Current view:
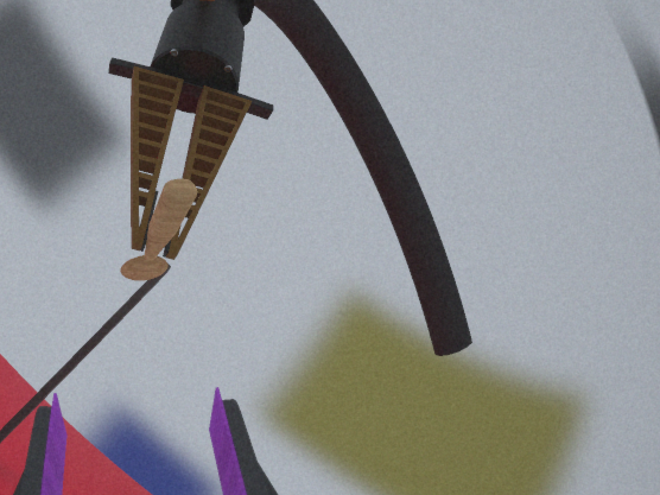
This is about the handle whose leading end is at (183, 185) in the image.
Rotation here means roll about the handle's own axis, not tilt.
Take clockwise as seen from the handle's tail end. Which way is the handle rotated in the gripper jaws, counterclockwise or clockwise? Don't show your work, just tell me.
Clockwise
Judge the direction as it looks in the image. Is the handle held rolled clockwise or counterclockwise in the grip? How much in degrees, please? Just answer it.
Counterclockwise, 15°
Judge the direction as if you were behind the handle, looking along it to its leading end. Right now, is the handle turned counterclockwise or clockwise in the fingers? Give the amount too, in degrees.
Clockwise, 15°
